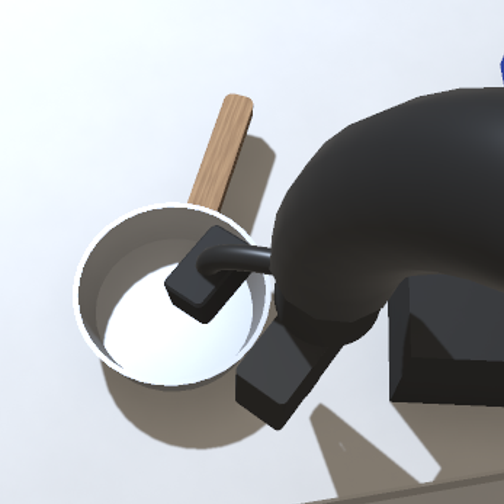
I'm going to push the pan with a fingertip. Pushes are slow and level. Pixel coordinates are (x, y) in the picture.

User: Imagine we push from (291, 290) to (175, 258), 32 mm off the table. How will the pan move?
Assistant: It slides, and turns counterclockwise by about 15° (seen from above).
